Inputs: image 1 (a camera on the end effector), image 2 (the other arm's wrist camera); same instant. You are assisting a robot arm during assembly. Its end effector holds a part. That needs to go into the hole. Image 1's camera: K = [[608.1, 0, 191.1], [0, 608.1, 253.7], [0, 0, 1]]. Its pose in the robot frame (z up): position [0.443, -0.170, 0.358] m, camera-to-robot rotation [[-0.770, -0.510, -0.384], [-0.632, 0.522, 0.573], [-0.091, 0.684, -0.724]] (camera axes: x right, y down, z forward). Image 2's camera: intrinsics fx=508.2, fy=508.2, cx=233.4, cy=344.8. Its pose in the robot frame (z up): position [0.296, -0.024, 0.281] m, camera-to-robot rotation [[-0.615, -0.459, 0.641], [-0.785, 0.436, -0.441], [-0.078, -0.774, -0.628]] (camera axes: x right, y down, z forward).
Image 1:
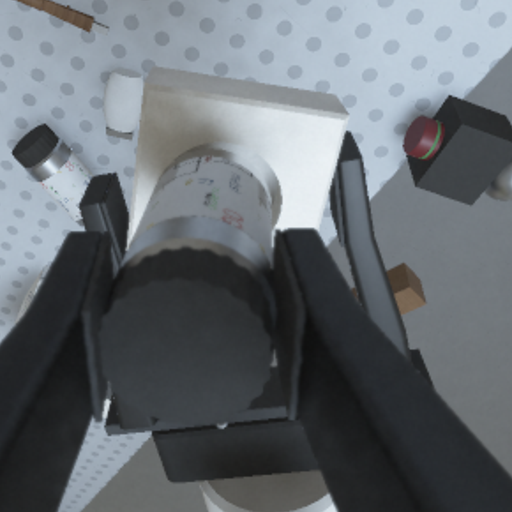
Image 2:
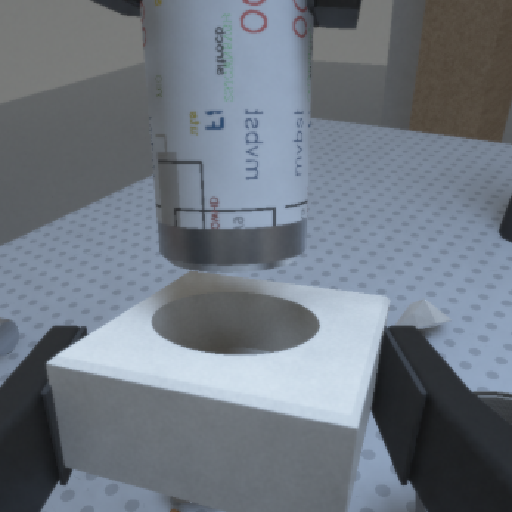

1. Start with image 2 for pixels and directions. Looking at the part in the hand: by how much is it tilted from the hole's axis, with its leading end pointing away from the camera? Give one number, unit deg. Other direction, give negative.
-2

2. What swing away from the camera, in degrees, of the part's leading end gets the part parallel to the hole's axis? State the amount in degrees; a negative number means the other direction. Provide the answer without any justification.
2

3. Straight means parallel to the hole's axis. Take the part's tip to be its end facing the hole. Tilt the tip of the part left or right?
Left

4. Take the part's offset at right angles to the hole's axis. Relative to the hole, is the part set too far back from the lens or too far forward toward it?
Too far back from the lens, 5.7 mm.

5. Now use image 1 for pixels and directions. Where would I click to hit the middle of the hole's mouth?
(219, 202)

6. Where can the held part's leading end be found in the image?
(212, 203)

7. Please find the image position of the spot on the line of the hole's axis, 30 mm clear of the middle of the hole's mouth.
(218, 248)

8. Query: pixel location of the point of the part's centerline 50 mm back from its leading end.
(195, 291)

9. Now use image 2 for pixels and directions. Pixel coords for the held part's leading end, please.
(233, 256)

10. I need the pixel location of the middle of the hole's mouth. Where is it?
(235, 318)

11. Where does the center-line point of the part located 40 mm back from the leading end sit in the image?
(228, 57)

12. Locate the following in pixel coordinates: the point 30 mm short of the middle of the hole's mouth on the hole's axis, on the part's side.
(239, 182)

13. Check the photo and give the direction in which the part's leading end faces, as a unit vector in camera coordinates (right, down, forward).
[0.02, 0.92, 0.38]

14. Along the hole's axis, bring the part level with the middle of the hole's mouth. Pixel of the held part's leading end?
(231, 309)

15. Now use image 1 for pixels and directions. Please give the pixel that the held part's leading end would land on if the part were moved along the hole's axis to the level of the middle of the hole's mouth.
(212, 186)

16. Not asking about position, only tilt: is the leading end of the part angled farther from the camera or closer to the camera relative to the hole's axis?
farther

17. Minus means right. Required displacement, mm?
-2.1 mm

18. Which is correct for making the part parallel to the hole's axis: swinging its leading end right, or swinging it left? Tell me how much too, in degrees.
left, 3 degrees

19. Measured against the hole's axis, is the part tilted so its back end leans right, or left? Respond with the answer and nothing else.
left

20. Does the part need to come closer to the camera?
No.

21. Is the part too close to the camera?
Yes.
